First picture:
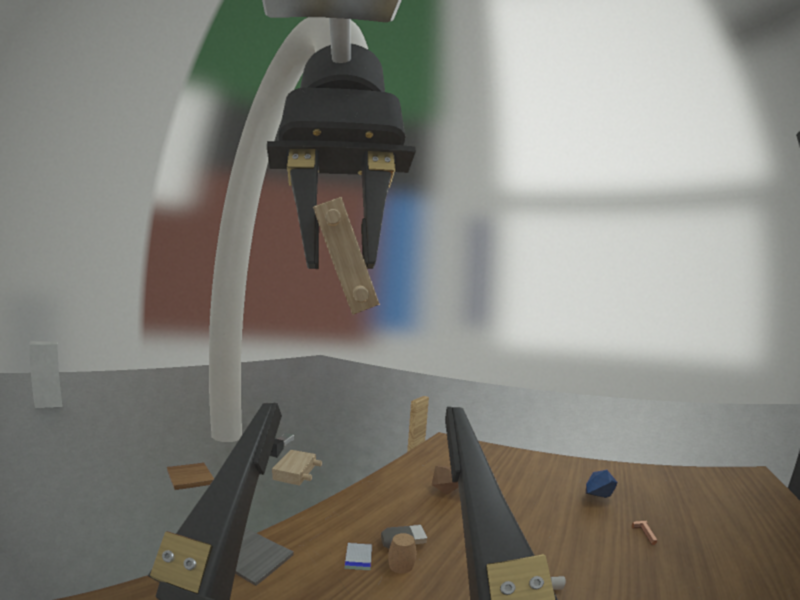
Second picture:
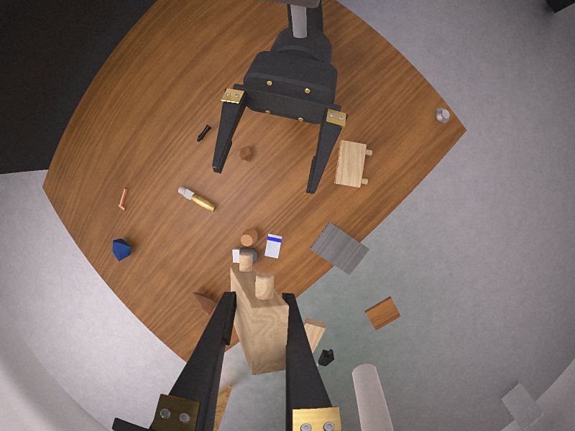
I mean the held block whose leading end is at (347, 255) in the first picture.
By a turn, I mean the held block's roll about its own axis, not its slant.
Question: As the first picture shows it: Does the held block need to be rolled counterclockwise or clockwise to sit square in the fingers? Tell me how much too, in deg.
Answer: Clockwise, 21 deg
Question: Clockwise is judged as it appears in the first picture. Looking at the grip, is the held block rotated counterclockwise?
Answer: Yes
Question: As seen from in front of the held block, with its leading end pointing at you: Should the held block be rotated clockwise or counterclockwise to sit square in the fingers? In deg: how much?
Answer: Clockwise, 21 deg
